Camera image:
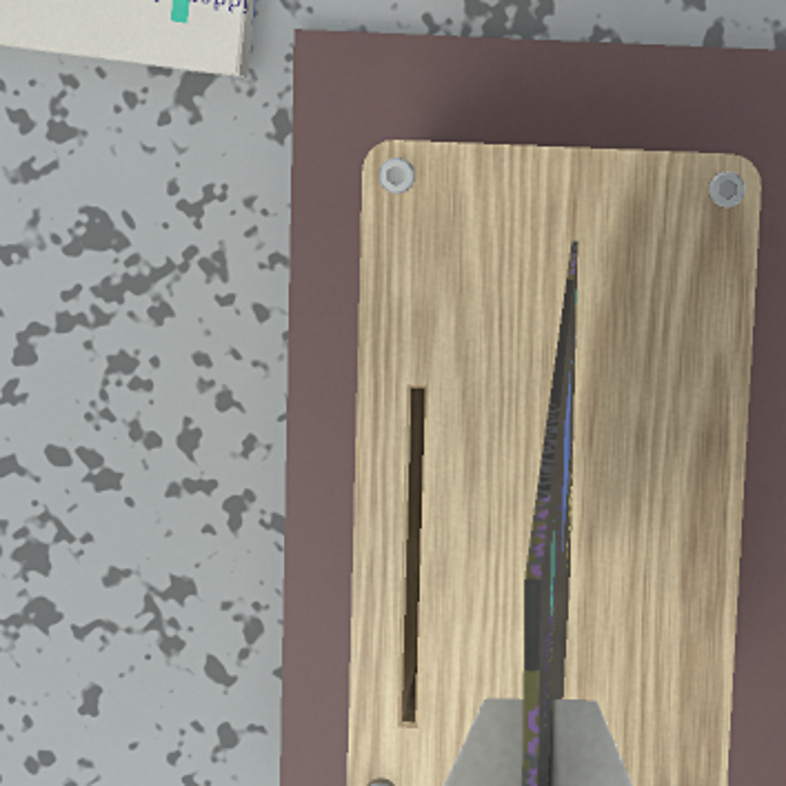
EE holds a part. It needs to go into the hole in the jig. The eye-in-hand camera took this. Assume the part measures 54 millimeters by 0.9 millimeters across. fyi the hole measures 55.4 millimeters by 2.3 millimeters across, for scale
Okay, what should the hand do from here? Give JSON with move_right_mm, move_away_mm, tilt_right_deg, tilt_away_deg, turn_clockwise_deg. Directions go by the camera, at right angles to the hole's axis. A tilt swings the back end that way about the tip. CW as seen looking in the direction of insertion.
{"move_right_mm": -19.5, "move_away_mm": 29.7, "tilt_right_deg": 1, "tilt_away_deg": -9, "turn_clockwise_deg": 1}
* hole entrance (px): (412, 558)
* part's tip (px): (570, 419)
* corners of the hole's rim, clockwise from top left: (410, 388), (425, 389), (414, 723), (400, 723)
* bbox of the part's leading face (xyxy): [564, 250, 578, 576]
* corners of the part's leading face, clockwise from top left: (571, 250), (578, 250), (570, 576), (564, 575)
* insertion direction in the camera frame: [-0.01, -0.08, 1.00]
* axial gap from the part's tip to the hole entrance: 11.0 mm
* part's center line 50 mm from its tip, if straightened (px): (581, 548)
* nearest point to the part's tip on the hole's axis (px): (402, 587)
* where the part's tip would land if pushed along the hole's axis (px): (569, 402)
